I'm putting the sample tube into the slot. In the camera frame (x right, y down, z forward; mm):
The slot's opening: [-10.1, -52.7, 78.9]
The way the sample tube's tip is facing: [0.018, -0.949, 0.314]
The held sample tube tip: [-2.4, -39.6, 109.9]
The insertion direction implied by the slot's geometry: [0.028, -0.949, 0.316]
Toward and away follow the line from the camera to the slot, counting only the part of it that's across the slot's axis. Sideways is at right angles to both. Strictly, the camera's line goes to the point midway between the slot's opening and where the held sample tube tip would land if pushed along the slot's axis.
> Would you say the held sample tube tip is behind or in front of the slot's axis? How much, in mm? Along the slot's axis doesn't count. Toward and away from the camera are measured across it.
Behind, 32.5 mm
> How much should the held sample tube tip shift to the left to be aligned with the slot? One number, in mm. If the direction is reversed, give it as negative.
11.4
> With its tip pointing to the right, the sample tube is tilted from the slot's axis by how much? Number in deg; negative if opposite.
-1
